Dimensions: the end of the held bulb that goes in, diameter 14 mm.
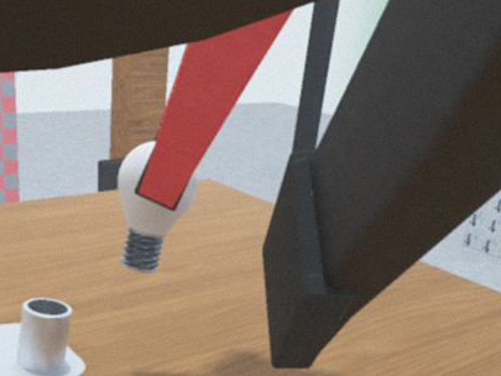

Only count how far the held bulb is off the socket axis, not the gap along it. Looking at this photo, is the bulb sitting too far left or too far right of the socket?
It's sitting too far right.

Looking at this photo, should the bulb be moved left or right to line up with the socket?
It should be moved left.

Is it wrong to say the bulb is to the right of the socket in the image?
No

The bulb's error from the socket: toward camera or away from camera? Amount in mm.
Away from camera, 5 mm.

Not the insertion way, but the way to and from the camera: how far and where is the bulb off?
5 mm too far from the camera

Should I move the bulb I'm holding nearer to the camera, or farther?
I should move it nearer.

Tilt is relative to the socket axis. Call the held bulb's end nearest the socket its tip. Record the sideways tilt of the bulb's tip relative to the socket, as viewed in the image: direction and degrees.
Left, 3°
